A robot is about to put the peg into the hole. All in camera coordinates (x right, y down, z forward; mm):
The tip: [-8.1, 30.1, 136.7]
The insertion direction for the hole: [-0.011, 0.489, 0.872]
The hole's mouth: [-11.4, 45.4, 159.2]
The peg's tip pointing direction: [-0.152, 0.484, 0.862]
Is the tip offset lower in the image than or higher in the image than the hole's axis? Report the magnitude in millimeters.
2 mm higher

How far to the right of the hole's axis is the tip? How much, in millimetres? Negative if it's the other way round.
3

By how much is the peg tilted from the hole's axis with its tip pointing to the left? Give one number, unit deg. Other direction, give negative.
8

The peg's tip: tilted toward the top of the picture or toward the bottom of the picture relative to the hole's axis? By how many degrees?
0°
